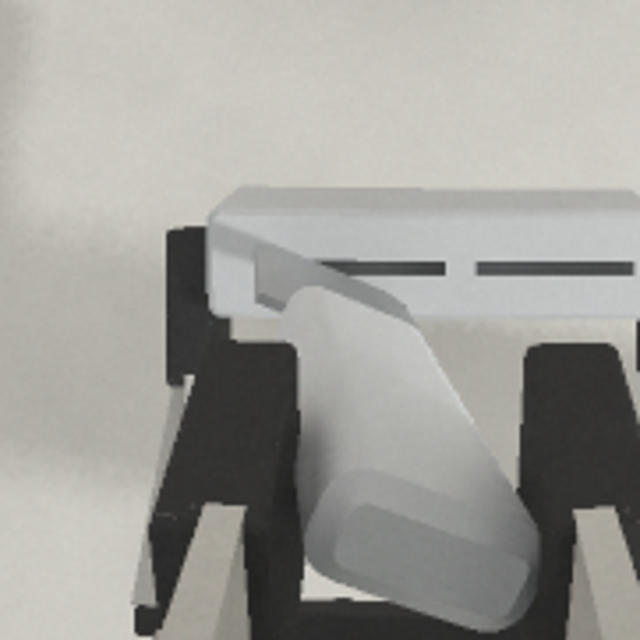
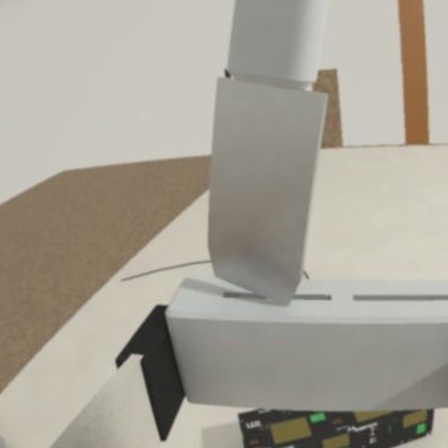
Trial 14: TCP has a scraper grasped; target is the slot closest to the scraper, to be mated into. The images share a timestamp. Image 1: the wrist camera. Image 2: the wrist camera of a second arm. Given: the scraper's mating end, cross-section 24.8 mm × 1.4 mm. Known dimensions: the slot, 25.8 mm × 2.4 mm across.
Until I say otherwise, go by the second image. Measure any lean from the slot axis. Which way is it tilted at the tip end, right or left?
left
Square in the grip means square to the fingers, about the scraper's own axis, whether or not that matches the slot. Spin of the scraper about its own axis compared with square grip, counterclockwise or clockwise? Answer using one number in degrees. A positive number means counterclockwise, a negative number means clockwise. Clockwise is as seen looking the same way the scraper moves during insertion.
-24
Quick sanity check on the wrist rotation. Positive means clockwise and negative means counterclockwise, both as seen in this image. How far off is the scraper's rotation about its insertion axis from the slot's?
24°
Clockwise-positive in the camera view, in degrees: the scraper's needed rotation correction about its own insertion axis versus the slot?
-24°
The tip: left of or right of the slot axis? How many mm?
Left, 6.1 mm
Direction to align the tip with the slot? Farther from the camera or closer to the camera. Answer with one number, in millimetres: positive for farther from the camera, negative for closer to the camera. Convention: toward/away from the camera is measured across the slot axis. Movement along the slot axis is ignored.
-1.2
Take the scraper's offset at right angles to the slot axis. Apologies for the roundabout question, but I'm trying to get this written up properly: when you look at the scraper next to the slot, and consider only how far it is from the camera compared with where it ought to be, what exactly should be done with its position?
Move it closer to the camera
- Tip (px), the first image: (325, 268)
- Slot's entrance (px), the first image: (364, 268)
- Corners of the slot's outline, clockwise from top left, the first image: (284, 259), (445, 261), (445, 276), (284, 274)
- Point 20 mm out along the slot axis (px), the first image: (359, 293)
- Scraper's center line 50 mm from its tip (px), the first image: (351, 340)
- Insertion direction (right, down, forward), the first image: [0.01, -0.04, 1.00]
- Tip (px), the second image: (250, 290)
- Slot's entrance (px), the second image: (276, 296)
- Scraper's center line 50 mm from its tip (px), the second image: (271, 70)
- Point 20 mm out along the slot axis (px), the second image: (272, 217)
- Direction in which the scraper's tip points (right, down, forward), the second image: [-0.15, 0.90, 0.41]
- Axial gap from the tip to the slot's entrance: 1.4 mm
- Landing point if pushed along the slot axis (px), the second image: (250, 295)
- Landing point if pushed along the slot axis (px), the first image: (326, 267)
